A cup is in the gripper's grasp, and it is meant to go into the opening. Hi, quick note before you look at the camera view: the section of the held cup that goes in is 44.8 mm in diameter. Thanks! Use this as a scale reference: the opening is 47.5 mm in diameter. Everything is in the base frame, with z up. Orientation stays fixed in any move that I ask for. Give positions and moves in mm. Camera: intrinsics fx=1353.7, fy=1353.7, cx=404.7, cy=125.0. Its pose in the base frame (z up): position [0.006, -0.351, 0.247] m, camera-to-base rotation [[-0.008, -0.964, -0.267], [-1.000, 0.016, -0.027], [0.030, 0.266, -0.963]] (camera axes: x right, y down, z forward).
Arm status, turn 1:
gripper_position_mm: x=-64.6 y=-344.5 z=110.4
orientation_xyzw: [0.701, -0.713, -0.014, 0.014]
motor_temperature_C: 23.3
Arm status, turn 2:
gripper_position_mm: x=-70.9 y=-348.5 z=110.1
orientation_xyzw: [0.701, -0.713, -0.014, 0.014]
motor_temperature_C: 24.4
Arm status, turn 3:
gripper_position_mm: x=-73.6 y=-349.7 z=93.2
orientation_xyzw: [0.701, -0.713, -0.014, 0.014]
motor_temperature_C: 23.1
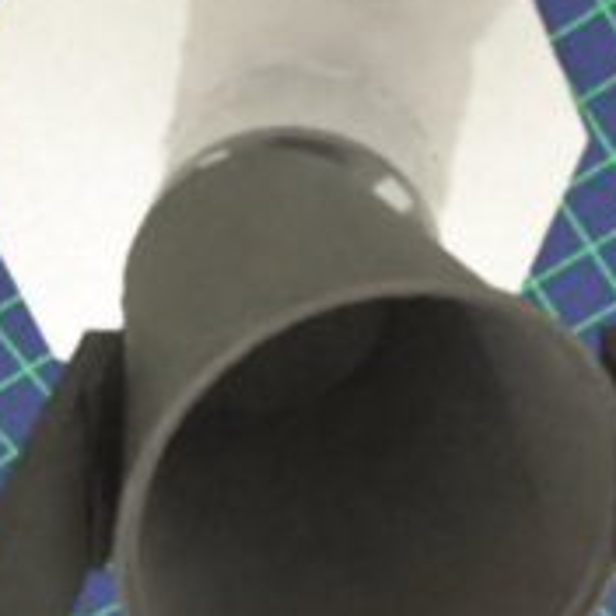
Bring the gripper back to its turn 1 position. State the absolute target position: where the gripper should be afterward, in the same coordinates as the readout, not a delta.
x=-64.6 y=-344.5 z=110.4
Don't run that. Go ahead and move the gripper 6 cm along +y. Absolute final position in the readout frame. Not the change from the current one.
x=-73.6 y=-289.7 z=93.2
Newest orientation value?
[0.701, -0.713, -0.014, 0.014]
